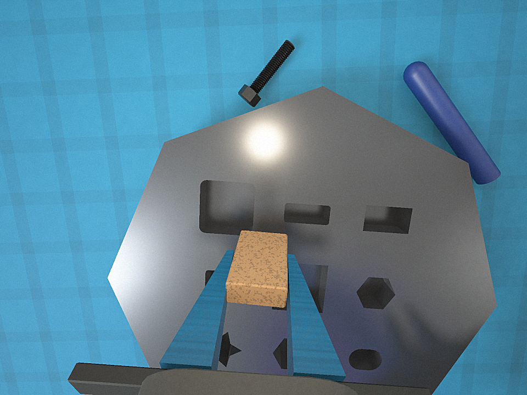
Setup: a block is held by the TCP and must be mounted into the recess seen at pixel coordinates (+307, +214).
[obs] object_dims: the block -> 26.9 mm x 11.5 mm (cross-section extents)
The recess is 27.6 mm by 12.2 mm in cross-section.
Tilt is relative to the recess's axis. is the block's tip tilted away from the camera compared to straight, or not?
no
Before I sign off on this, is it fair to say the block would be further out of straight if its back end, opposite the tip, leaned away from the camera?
Yes
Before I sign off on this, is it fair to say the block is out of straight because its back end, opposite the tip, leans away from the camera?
Yes
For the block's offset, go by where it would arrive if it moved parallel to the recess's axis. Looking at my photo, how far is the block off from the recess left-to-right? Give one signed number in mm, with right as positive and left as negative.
-28.4 mm
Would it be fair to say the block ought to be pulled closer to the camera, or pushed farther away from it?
pulled
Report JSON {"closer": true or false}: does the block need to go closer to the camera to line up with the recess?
{"closer": true}
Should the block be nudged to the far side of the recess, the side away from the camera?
No
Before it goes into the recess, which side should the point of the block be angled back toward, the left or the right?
It should be angled back toward the left.
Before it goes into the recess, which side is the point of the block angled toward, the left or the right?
It's angled toward the right.
